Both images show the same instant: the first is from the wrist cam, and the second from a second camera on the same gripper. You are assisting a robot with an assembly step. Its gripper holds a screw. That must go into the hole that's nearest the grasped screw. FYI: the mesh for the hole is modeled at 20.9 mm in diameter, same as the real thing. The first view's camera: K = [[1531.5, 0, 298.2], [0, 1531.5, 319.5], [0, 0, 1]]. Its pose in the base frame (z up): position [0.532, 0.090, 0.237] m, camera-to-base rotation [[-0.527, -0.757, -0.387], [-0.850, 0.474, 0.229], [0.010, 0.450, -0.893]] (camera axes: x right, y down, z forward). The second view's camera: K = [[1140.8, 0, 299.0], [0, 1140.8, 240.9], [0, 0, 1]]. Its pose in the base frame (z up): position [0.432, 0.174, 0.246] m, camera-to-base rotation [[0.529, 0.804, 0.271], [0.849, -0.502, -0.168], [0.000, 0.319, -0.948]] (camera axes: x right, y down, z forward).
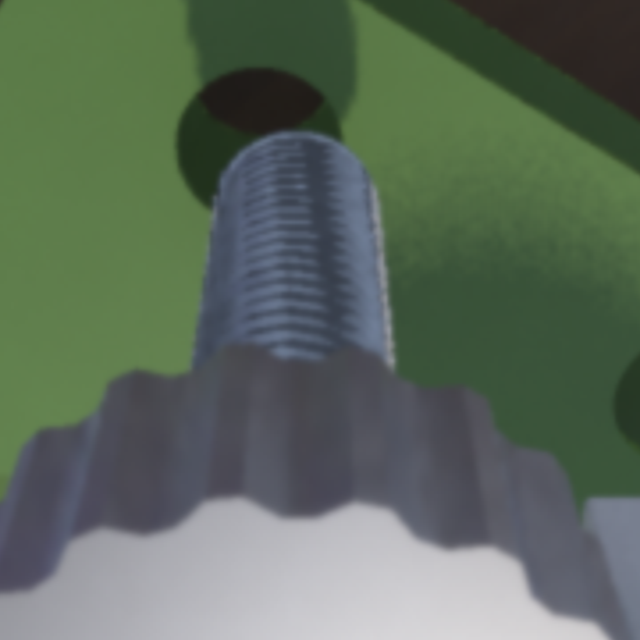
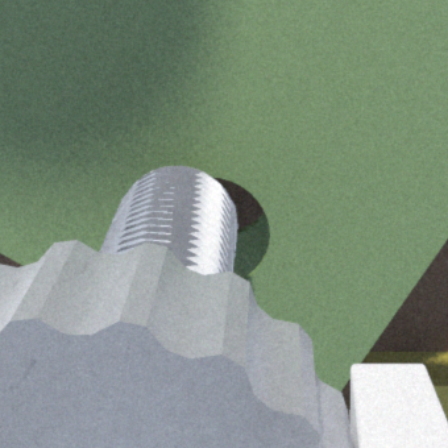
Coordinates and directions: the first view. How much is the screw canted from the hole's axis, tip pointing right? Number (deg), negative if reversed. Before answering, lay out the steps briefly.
Tip at (297, 203)
50 mm back along its center line: (291, 410)
If it were straight, that would be at (302, 410)
The difference has a component of 11.1 px left
At about 10.8 px/mm, that's 11.1 / 10.8 = 1.0 mm
Its back end leans asin(1.0 / 50) = 1° that way, so its tip points right
Answer: +1

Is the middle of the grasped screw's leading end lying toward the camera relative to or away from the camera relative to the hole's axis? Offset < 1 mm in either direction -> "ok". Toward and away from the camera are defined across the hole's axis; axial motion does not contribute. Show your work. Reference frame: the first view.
The first view: tip at (297, 203), hole at (259, 148)
The second view: tip at (178, 220), hole at (209, 235)
Let g be the gap along the axis, d the offset away from the first view's camera, and s the offset to the right in the first view
s ≈ 4.7 mm
In the first view it looks 6.5 mm out along the axis: 0.35 g + 0.94 d - 0.03 s = 6.5
In the second view it looks -1.2 mm out along the axis: 0.32 g - 0.92 d + 0.22 s = -1.2
Solving: g = 6.4 mm, d = 4.7 mm
Answer: Away

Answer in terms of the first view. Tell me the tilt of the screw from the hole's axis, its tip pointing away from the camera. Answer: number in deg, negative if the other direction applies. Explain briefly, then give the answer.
Tip at (297, 203)
50 mm back along its center line: (291, 410)
If it were straight, that would be at (302, 410)
The difference has a component of 0.5 px away from the camera
At about 9.36 px/mm, that's 0.5 / 9.36 = 0.1 mm
Its back end leans asin(0.1 / 50) = 0° that way
Answer: 0

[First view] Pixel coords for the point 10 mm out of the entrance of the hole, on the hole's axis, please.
(258, 178)

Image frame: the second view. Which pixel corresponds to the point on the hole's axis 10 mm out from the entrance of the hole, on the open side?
(205, 254)

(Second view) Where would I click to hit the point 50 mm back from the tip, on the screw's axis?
(146, 340)

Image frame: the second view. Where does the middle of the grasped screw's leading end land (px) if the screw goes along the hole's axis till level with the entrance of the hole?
(182, 209)

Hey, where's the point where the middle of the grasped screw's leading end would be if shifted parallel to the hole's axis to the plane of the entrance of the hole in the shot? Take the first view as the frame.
(296, 184)

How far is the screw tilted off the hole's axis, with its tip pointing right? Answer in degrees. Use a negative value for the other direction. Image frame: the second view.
-1
